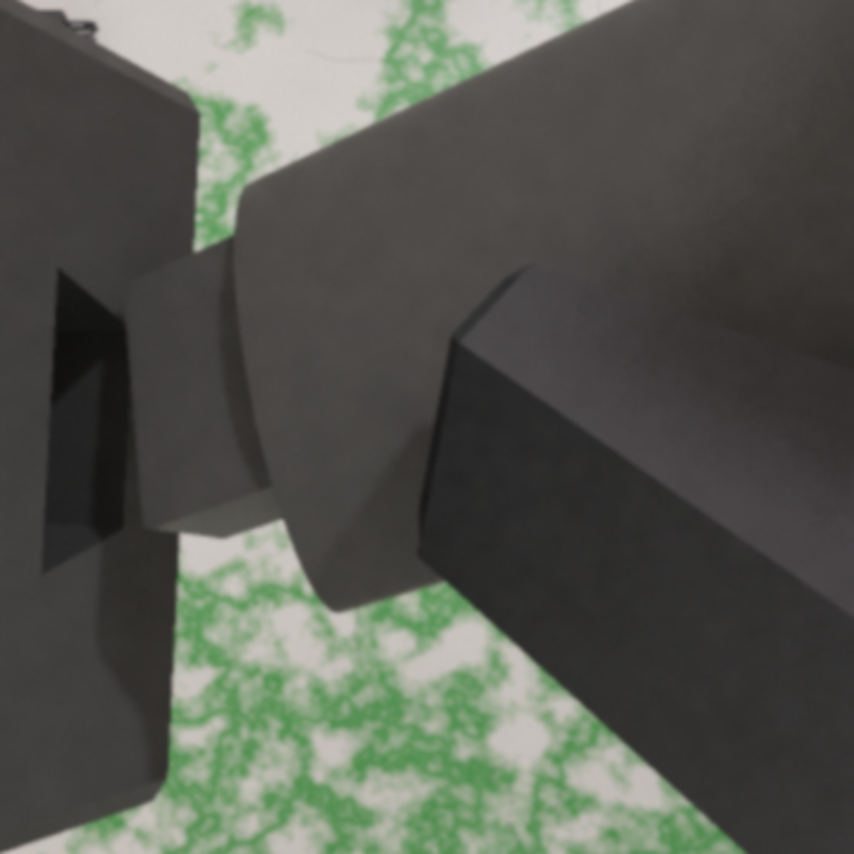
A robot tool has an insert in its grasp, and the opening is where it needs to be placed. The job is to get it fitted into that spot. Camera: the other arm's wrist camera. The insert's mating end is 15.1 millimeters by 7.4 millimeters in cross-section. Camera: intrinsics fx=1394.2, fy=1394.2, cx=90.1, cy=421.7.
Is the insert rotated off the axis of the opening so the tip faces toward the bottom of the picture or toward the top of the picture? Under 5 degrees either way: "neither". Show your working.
Tip at [168, 430]
30 mm back along its center line: [748, 202]
If it were straight, that would be at [789, 449]
The difference has a component of 249.0 px toward the top of the picture
At about 23.26 px/mm, that's 249.0 / 23.26 = 10.7 mm
Its rear end leans asin(10.7 / 30) = 21° that way, so its tip points toward the bottom of the picture
=> Down

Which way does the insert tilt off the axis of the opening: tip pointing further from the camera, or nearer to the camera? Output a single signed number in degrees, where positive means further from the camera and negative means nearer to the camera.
-2

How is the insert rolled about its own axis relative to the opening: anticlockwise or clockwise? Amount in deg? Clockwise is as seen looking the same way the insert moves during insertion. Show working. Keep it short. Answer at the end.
Across its tip, its midline runs from [158, 325] to [179, 545]
Matched to the opening, that would run from [135, 312] to [203, 553]
So it's rolled about 21° clockwise
=> Clockwise, 21 degrees

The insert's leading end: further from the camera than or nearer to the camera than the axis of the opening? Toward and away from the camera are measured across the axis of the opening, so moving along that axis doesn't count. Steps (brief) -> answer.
Tip at [168, 430], opening at [90, 425]
Gap along the axis ≈ 3.7 mm
Pushed straight in, it lands at [110, 428]
Its miss has a component of 19.6 px further from the camera
Scale that way ≈ 9.67 px/mm
Offset = 19.6 / 9.67 = 2.0 mm
=> Further

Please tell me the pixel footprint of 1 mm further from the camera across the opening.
9.9
